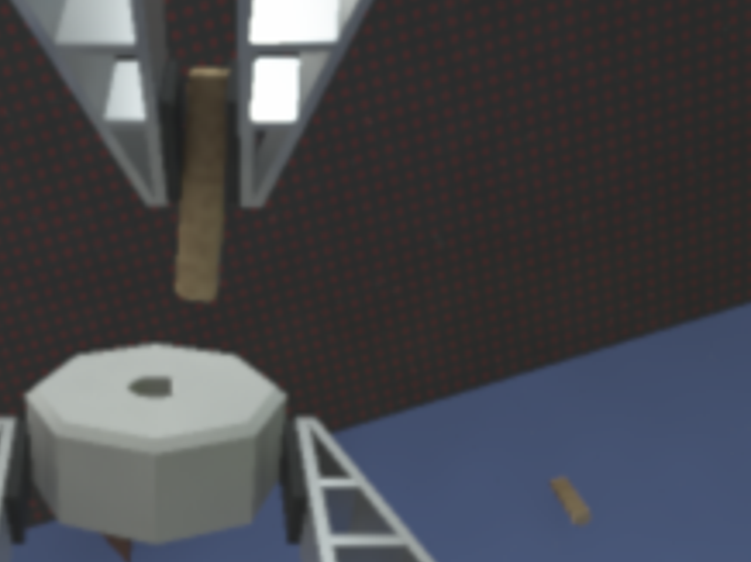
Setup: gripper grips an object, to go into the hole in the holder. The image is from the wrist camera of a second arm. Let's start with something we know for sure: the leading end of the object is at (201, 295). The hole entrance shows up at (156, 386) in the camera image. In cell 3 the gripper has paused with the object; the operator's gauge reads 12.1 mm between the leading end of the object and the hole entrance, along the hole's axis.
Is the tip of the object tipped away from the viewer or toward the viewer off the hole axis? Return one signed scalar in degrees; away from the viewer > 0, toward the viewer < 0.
-4

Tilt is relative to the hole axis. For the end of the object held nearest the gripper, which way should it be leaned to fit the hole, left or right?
left

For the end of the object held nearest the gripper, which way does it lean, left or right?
right

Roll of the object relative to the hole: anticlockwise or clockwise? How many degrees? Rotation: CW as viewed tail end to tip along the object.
Can't tell exactly from this view: somewhere between 32° clockwise and 0°. I'd look again from closer, or from another side.

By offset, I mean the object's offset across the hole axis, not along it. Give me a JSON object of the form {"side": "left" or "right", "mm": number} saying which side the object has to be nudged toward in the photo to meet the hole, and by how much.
{"side": "left", "mm": 7.0}

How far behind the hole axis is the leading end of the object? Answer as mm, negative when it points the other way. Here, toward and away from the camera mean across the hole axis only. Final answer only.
8.9

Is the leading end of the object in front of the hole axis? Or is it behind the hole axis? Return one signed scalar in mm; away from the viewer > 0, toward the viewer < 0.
8.9

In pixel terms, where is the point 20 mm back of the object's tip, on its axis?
(210, 164)

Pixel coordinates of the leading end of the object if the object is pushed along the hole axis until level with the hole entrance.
(199, 366)
